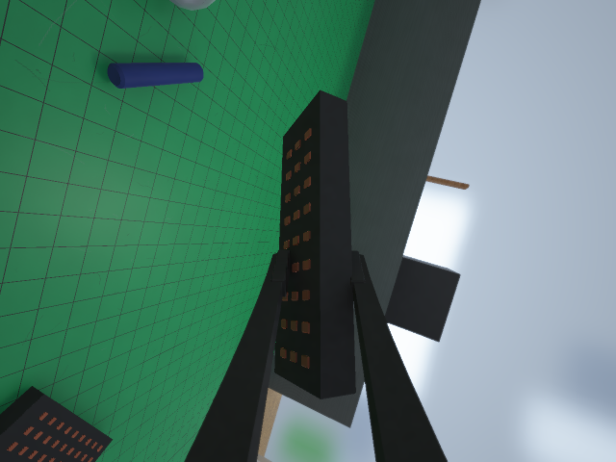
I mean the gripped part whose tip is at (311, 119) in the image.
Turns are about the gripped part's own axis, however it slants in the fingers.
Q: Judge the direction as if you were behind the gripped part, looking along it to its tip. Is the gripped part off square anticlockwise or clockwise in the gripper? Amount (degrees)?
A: 30 deg clockwise
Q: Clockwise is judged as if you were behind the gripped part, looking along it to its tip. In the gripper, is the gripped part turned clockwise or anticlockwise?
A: Clockwise
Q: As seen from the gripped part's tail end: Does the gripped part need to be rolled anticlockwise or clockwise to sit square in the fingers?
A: Anticlockwise
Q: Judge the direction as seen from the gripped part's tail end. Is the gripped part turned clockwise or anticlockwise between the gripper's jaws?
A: Clockwise
